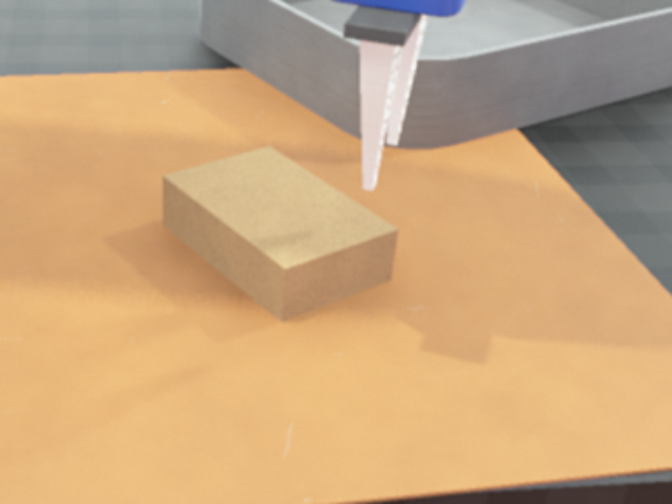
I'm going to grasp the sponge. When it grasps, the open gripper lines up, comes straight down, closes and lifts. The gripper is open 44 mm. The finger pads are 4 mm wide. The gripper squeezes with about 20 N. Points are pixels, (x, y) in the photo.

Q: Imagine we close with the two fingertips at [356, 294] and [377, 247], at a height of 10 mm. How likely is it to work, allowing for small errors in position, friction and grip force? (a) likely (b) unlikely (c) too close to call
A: b
